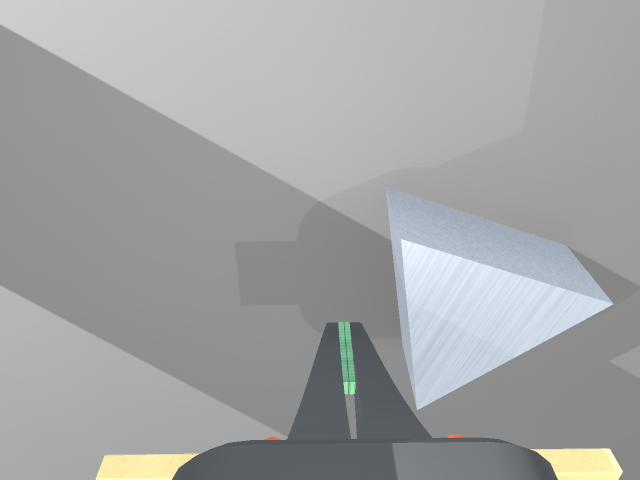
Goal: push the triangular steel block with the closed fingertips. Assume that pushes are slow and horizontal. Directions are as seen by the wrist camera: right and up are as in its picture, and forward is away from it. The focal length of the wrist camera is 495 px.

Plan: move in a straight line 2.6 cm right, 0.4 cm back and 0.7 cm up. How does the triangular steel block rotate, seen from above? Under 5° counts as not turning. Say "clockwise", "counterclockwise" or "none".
none

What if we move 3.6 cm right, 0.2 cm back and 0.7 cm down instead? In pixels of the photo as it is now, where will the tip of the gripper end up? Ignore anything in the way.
(465, 352)

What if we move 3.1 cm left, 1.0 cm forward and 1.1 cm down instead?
(245, 356)

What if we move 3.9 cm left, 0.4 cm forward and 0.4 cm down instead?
(216, 337)
